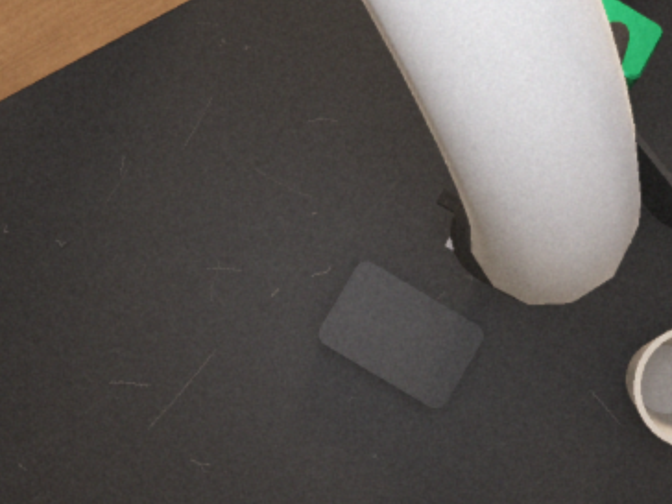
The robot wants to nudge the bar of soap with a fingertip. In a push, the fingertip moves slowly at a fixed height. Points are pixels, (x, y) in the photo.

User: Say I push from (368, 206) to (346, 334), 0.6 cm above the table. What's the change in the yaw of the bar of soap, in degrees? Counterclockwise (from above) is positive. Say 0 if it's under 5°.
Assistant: 40
